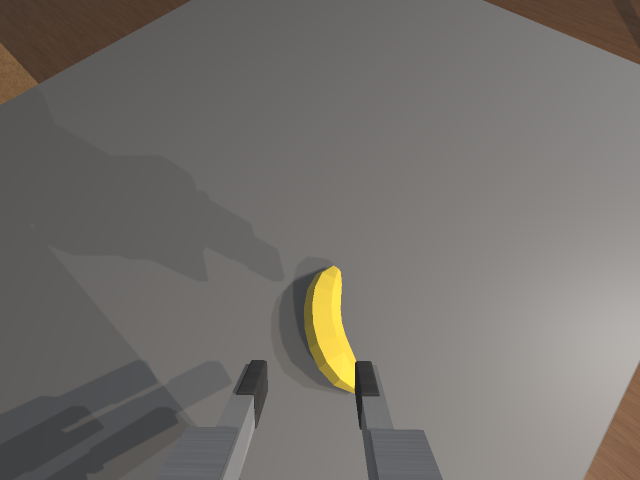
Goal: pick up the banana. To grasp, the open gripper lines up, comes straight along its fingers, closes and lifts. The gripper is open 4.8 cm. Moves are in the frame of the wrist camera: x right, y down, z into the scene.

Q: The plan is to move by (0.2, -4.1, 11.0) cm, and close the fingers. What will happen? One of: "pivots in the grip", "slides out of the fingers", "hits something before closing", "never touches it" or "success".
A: success

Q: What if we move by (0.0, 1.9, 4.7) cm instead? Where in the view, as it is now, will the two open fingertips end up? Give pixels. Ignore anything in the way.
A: (278, 374) and (347, 375)

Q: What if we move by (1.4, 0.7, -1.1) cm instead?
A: (291, 398) and (384, 399)
